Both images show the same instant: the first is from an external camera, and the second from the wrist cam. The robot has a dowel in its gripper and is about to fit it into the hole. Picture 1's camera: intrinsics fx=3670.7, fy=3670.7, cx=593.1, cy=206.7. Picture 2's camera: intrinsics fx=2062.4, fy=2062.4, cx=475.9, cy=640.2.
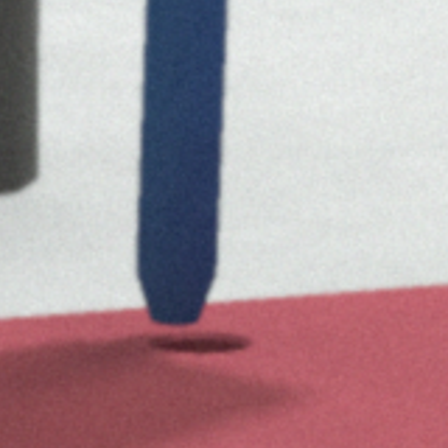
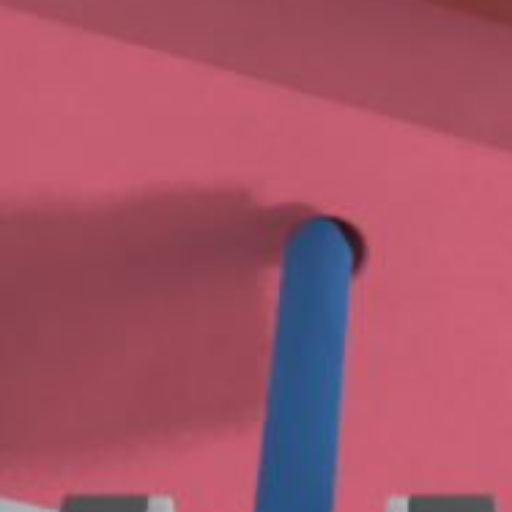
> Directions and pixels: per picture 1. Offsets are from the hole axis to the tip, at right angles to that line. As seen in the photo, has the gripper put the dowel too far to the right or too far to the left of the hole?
It has put it too far to the left.
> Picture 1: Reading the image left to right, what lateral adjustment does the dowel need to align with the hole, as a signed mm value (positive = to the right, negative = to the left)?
+2.2 mm
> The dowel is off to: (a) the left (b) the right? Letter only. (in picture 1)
a
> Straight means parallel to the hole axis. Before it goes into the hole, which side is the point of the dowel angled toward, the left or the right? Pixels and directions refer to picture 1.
It's angled toward the left.
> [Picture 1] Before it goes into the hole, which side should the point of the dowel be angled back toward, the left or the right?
It should be angled back toward the right.
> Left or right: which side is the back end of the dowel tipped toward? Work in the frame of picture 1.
Right
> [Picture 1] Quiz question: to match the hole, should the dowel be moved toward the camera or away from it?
Toward it
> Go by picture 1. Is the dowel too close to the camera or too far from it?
Too far
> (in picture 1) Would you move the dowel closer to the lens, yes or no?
Yes
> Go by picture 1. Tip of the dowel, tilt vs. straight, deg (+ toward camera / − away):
-2°
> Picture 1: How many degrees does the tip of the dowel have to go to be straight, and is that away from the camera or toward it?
2°, toward the camera
